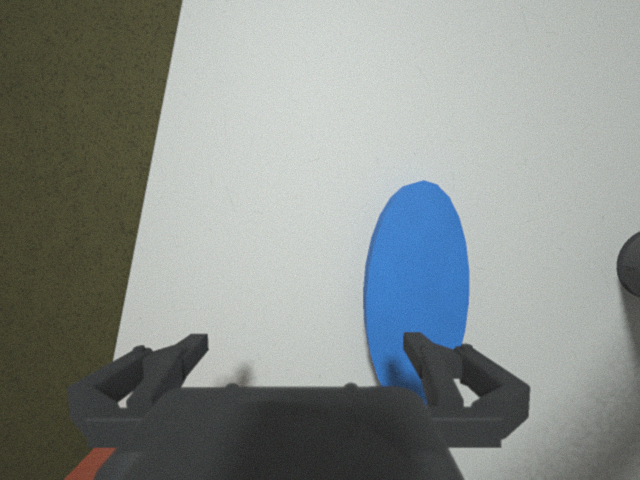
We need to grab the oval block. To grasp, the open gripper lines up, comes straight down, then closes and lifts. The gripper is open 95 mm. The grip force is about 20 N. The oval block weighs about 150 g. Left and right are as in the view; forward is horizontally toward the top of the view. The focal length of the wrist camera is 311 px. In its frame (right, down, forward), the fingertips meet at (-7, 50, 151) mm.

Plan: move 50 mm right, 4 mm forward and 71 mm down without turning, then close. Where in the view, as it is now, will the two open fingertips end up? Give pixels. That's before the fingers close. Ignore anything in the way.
(315, 295) and (449, 294)

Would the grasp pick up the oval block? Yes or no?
No

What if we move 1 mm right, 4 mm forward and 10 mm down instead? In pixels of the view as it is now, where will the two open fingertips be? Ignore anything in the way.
(217, 326) and (400, 325)

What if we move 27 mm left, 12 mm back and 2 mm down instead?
(158, 363) and (347, 362)

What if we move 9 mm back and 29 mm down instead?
(227, 335) and (390, 334)

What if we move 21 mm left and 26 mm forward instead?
(163, 290) and (360, 288)
